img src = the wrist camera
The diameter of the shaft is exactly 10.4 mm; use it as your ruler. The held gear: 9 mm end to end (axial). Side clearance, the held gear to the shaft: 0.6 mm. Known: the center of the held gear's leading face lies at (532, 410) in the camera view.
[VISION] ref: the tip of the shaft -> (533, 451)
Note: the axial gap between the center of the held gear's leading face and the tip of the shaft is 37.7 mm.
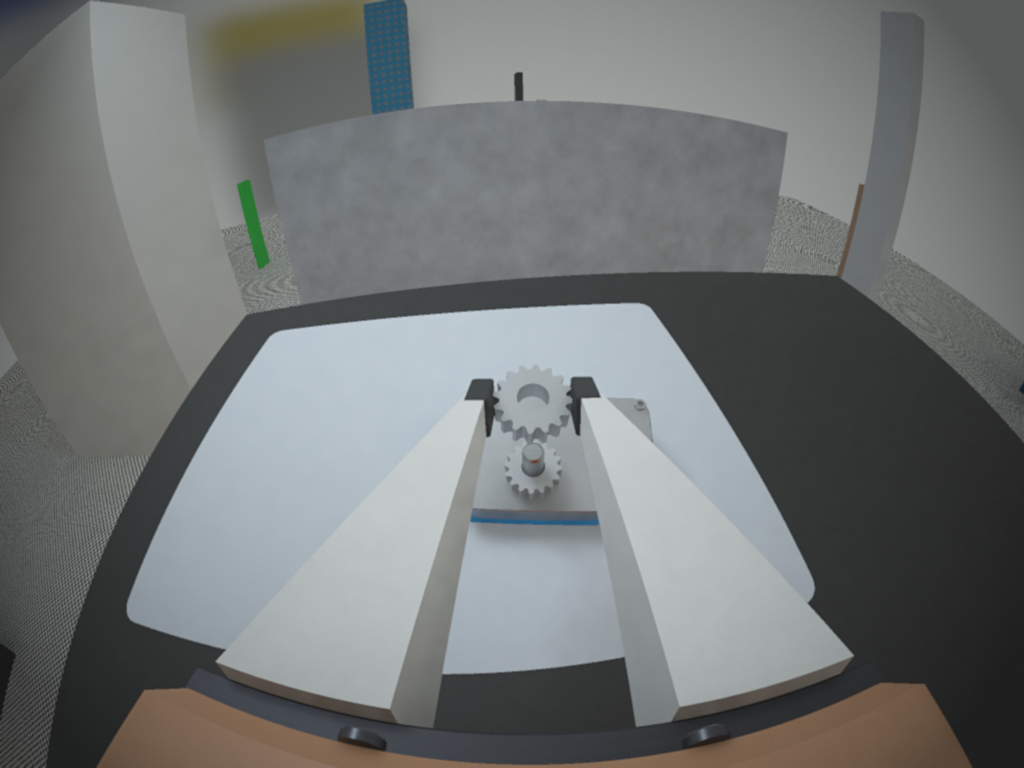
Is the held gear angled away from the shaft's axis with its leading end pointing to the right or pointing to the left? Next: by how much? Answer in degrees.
Left, 3 degrees
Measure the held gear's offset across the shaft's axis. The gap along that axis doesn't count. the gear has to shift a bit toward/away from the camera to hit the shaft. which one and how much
toward, 1 mm
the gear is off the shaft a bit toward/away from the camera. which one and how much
away, 1 mm
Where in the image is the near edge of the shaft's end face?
(533, 460)
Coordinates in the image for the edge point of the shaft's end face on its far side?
(532, 443)
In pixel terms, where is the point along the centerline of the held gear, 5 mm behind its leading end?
(532, 403)
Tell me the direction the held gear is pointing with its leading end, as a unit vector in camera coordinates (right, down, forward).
[0.00, 0.54, 0.84]
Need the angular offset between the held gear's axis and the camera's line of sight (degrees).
29 degrees
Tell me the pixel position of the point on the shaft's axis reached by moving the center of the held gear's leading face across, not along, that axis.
(532, 412)
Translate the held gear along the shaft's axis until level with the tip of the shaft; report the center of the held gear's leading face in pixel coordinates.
(532, 449)
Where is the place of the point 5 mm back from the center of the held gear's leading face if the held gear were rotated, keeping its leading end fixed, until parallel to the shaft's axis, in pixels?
(532, 403)
